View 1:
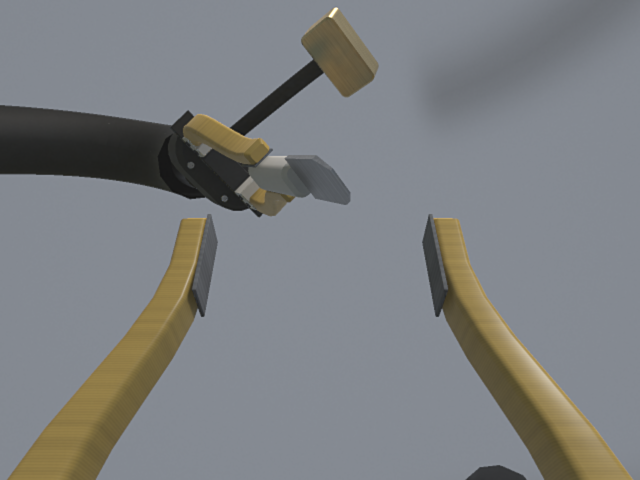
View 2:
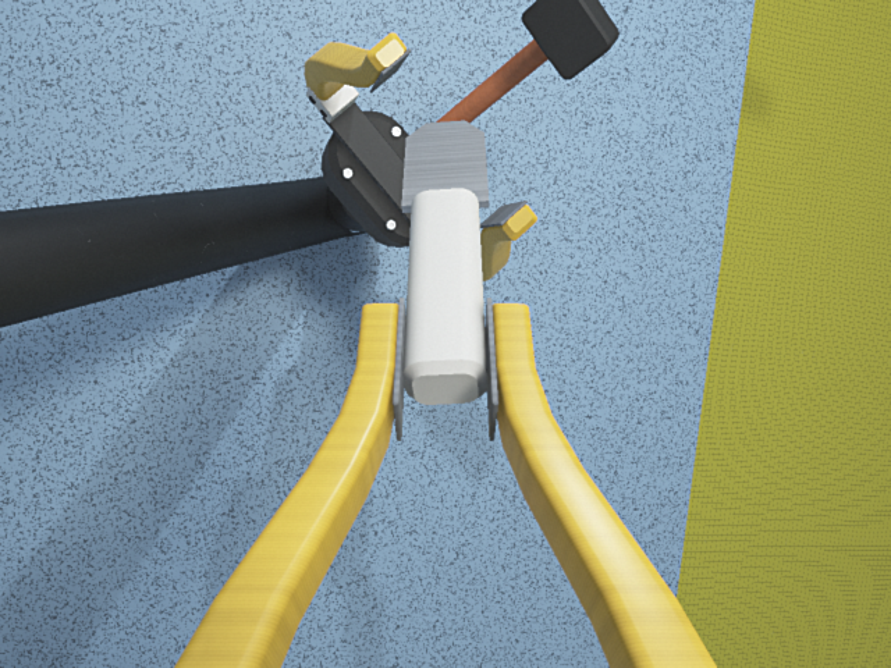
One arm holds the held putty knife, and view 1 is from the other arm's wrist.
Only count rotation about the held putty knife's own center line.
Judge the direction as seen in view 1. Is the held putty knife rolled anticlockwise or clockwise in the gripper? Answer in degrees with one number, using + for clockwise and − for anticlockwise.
+4.4
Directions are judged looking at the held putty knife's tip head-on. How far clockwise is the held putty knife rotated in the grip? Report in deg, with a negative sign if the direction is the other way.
+4.4
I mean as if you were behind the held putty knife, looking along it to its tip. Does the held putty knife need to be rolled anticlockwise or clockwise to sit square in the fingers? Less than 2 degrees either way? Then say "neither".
Clockwise
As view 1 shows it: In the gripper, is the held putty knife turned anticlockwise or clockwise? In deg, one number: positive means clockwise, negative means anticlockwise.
+4.4
